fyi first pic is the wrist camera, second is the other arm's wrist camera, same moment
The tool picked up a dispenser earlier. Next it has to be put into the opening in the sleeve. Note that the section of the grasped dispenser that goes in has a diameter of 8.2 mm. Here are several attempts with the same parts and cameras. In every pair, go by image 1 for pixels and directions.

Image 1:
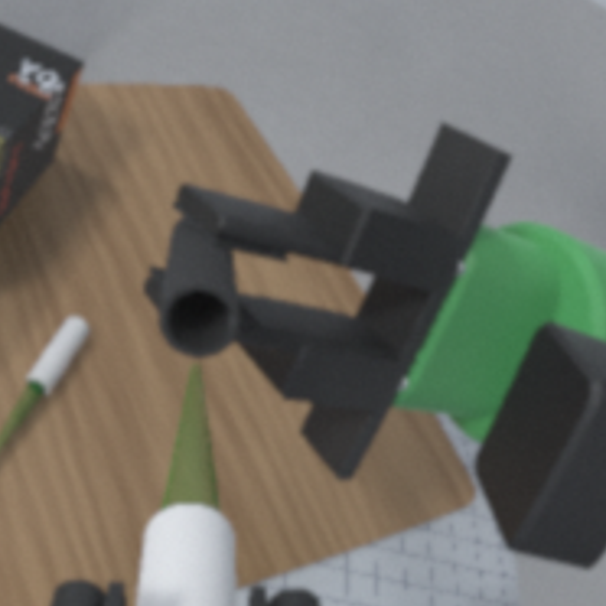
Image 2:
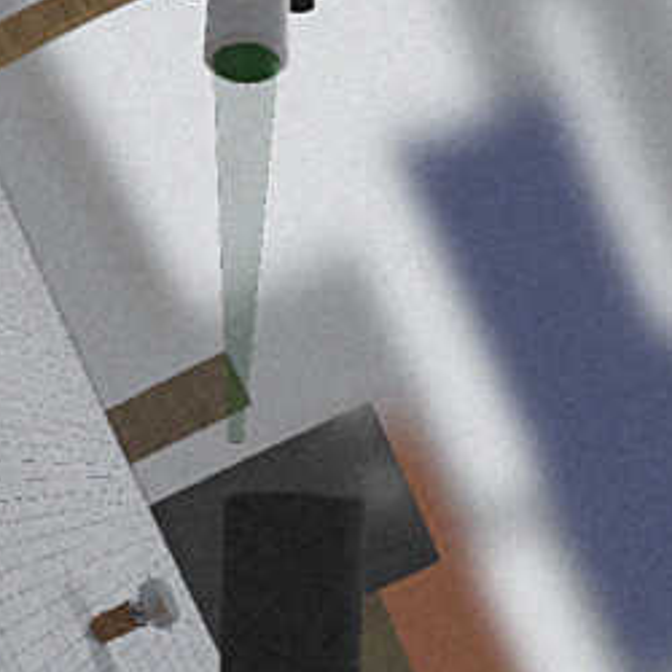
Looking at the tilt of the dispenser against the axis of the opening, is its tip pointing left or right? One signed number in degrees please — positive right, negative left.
0

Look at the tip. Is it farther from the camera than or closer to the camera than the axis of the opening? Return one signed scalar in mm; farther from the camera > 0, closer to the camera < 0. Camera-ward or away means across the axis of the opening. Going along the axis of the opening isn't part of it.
6.4

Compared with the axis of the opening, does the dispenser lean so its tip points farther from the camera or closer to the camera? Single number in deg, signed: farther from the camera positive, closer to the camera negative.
0

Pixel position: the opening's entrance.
[199, 321]

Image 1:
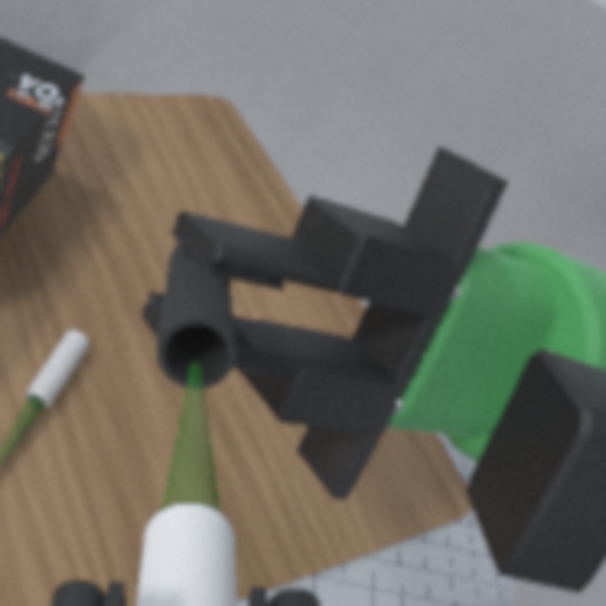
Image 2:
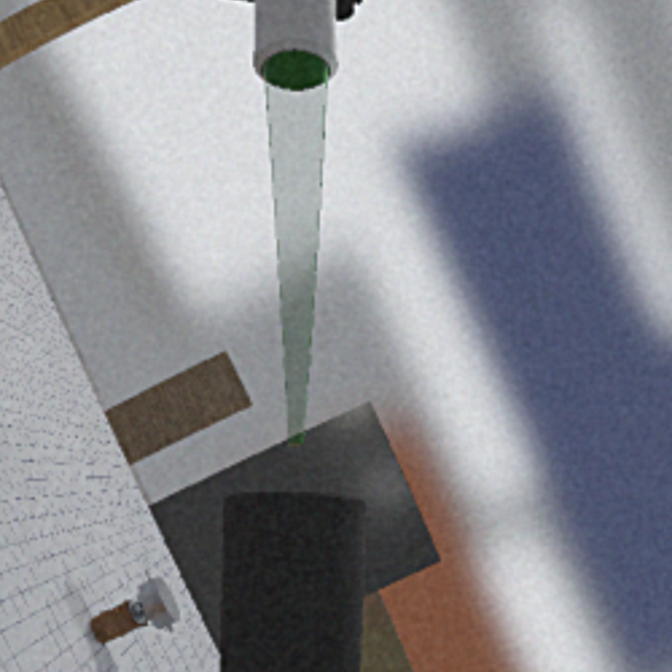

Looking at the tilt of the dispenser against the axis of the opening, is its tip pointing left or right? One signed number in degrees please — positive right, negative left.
0

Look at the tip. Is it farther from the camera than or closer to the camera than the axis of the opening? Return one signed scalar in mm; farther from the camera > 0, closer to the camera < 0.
0.0

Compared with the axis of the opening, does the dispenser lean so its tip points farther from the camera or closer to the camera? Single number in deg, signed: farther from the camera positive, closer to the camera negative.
0

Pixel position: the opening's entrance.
[196, 353]
